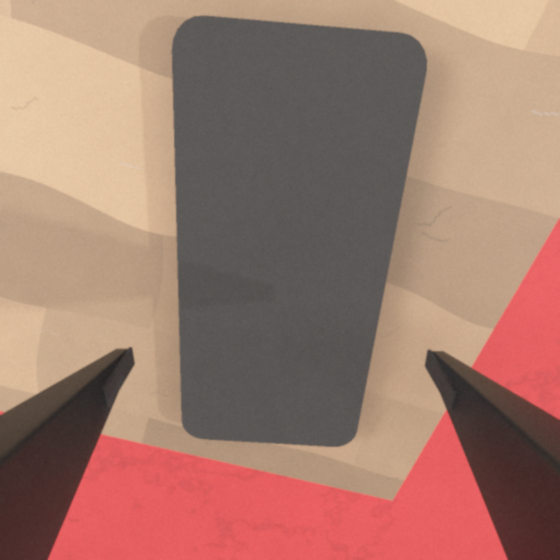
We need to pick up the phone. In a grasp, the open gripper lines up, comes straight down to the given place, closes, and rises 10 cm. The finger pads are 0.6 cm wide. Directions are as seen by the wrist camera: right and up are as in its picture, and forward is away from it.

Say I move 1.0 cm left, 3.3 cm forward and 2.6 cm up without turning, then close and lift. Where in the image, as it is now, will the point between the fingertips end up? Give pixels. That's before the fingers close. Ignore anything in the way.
(253, 268)

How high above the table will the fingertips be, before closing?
0.5 cm

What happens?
A finger hits the phone on the way in.

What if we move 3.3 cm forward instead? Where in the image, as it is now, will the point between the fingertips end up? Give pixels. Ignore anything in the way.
(279, 339)

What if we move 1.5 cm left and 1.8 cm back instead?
(218, 371)

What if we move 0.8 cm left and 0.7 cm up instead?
(253, 333)

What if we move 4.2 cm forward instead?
(280, 335)

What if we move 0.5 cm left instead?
(262, 356)

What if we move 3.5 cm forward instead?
(279, 338)

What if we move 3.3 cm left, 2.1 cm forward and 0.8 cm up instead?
(182, 320)
